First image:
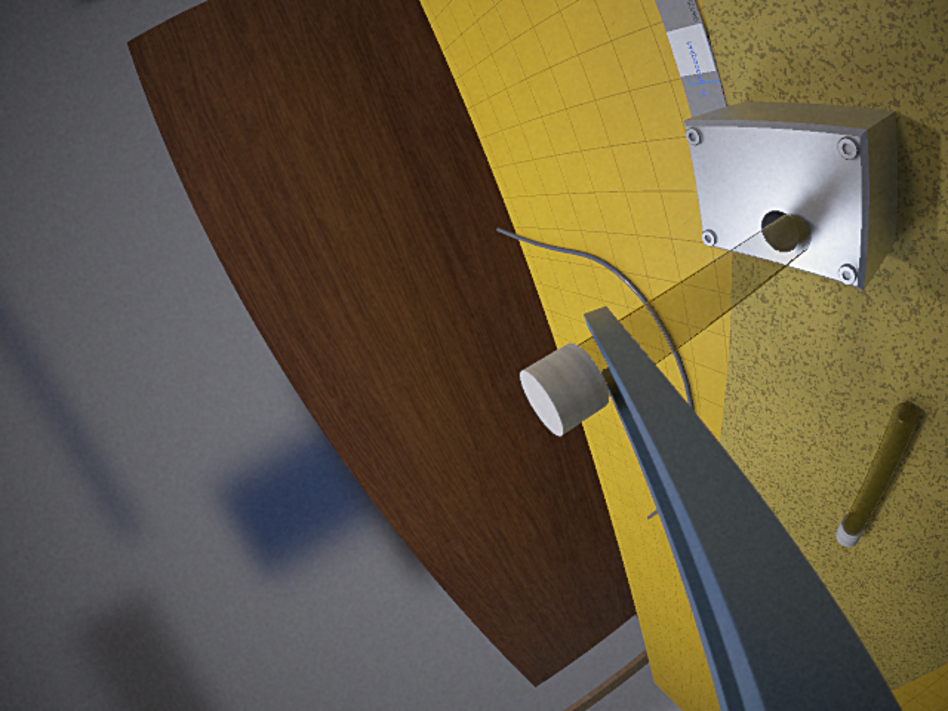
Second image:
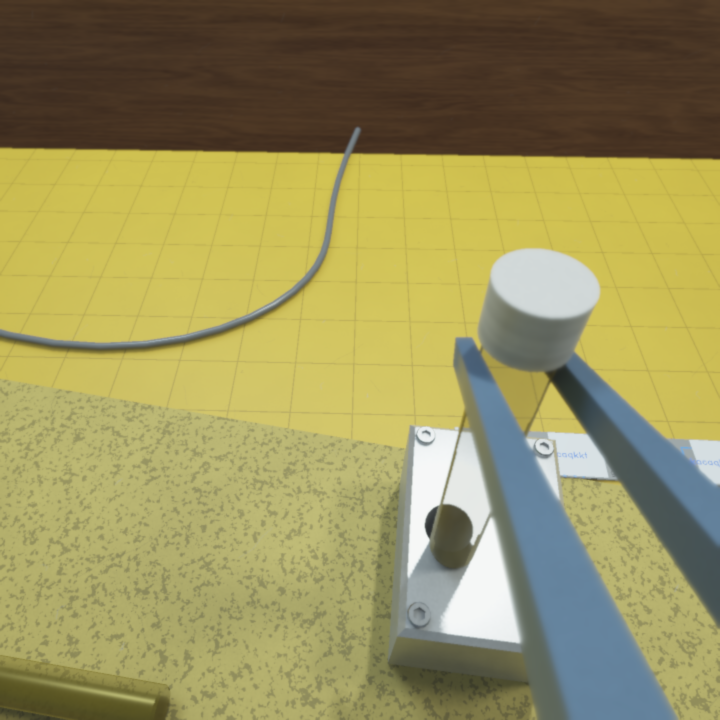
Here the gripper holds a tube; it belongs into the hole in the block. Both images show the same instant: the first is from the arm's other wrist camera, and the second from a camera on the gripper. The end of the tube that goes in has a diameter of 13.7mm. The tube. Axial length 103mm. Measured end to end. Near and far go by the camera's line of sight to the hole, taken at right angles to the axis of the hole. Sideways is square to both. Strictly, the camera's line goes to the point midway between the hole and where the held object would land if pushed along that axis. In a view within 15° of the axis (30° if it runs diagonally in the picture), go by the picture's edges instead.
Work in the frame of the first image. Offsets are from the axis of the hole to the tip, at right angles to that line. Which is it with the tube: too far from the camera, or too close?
Too close to the camera, 5.2 mm.
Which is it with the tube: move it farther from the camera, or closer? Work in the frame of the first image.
Move it farther from the camera, 5.2 mm.
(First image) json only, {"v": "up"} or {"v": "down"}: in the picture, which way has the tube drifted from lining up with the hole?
{"v": "down"}
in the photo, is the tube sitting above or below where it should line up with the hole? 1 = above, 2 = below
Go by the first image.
2
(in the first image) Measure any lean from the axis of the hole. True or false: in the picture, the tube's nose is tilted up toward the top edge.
False
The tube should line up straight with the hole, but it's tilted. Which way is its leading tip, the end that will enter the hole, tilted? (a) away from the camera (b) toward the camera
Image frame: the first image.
b
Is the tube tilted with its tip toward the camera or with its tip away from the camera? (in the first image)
It's tilted 3° with its tip toward the camera.
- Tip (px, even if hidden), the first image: (794, 233)
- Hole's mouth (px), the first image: (779, 231)
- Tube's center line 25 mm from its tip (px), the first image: (755, 261)
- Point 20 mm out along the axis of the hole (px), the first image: (752, 253)
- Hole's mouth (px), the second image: (448, 526)
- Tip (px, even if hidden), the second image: (452, 546)
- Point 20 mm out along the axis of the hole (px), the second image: (459, 500)
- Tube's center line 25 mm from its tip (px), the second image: (465, 508)
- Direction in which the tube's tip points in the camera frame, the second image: [0.00, 0.66, 0.75]
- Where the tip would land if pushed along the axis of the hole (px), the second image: (451, 547)
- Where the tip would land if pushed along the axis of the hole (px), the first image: (795, 232)
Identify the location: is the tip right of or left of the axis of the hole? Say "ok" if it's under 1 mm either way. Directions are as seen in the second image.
Right
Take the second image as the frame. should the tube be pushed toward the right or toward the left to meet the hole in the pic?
toward the left
